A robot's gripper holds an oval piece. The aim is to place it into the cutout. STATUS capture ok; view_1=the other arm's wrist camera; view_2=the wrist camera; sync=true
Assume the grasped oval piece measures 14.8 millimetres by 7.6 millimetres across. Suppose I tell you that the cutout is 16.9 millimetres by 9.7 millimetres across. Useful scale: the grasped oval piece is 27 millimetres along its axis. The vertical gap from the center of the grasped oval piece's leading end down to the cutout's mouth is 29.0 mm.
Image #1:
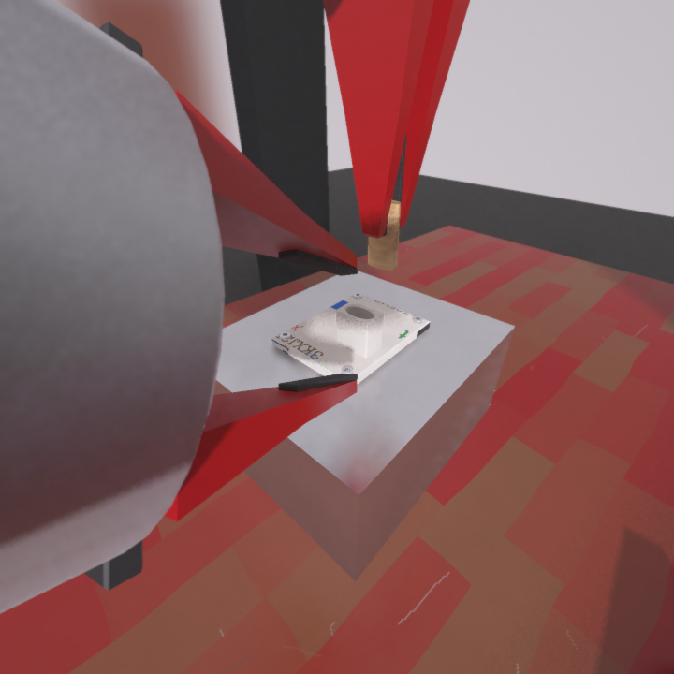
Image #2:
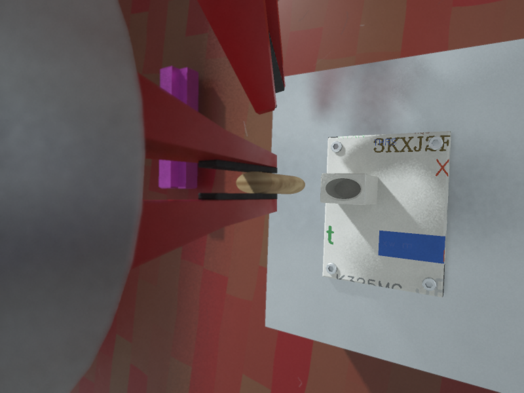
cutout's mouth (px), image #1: [359, 311]
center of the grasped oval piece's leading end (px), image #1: [382, 265]
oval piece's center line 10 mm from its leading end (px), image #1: [382, 243]
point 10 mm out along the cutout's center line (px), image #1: [360, 294]
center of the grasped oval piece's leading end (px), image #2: [288, 185]
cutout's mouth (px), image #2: [342, 188]
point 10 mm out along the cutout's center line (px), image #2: [334, 188]
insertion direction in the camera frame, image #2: [0.54, 0.00, 0.84]
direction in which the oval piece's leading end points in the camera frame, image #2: [0.51, 0.01, 0.86]
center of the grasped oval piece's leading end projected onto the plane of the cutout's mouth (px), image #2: [316, 186]
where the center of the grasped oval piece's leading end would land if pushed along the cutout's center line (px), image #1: [378, 320]
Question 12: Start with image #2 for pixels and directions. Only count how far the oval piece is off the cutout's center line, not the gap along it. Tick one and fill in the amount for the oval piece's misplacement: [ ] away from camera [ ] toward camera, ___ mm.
Away from camera, 12.6 mm
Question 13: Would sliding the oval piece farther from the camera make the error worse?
Yes
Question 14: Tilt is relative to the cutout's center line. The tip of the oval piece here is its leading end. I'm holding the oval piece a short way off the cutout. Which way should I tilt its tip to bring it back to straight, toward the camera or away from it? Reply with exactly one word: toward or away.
toward
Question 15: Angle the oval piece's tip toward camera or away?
toward
